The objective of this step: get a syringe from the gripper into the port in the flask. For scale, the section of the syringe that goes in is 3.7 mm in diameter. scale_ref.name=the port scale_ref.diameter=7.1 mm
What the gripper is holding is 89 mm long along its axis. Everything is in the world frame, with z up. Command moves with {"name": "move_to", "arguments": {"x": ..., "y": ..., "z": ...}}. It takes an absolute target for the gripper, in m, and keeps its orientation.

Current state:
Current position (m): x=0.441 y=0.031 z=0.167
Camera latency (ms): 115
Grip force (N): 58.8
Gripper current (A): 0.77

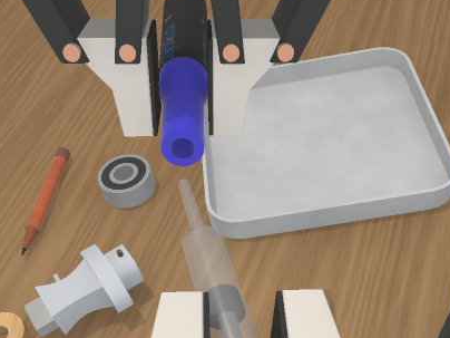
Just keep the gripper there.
{"name": "move_to", "arguments": {"x": 0.441, "y": 0.031, "z": 0.167}}
